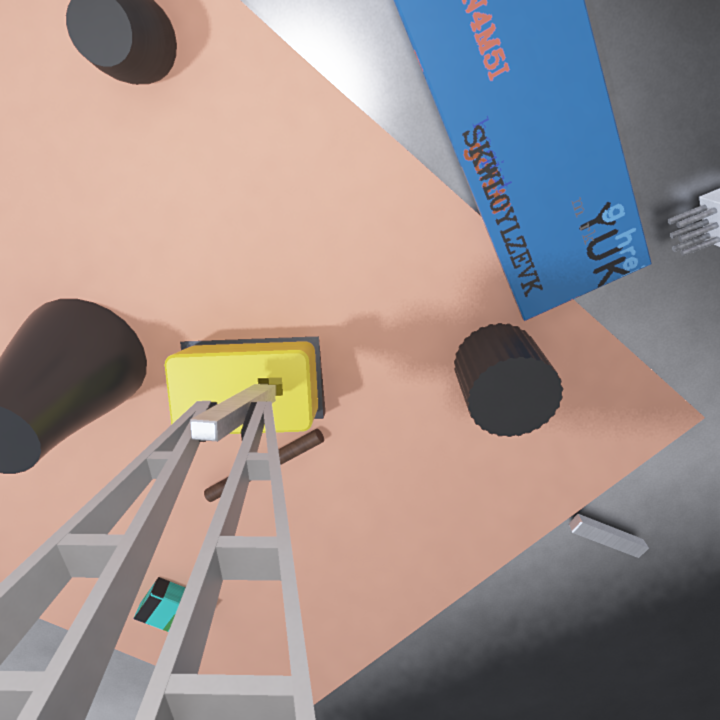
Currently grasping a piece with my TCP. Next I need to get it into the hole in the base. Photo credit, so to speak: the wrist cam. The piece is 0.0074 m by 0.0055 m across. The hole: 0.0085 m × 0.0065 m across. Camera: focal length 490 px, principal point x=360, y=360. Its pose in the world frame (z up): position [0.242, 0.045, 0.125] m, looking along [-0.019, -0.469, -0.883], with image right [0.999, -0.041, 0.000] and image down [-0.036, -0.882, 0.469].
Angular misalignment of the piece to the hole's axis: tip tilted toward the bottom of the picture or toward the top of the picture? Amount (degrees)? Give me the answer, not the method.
1 degree up
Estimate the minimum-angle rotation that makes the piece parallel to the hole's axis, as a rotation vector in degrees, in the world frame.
[0, 11, -4]
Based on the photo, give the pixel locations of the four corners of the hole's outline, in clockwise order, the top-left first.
x=257, y=378, x=281, y=377, x=283, y=395, x=258, y=396
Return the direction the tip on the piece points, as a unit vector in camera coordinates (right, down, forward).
[0.22, -0.19, 0.96]
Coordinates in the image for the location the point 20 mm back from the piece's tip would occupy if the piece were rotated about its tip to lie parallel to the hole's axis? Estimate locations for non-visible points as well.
x=252, y=408
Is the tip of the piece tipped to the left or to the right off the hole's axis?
right
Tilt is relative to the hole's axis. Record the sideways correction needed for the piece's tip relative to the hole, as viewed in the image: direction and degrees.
Left, 12°
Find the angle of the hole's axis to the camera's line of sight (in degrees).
17
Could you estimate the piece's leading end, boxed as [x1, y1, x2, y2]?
[256, 385, 274, 399]
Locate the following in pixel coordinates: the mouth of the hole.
x=270, y=386
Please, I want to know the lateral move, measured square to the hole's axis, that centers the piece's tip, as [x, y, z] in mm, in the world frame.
[0.6, 0.5, -0.2]
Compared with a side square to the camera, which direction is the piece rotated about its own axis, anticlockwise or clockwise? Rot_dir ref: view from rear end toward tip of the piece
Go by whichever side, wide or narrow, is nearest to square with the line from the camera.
clockwise
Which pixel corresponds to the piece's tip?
x=265, y=392
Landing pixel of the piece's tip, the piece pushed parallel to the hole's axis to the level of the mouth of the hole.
x=268, y=388
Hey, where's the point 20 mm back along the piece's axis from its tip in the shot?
x=238, y=408
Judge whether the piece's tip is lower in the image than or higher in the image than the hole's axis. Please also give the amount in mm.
1 mm lower
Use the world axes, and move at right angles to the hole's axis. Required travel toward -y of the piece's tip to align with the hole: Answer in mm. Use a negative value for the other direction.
-1
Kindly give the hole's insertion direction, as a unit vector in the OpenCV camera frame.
[0.01, -0.18, 0.98]
